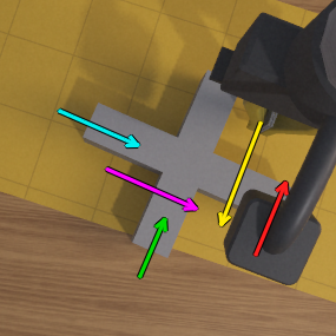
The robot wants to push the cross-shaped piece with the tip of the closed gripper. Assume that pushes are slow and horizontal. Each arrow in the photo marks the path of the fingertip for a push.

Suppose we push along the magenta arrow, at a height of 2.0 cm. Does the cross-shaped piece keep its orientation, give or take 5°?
No.
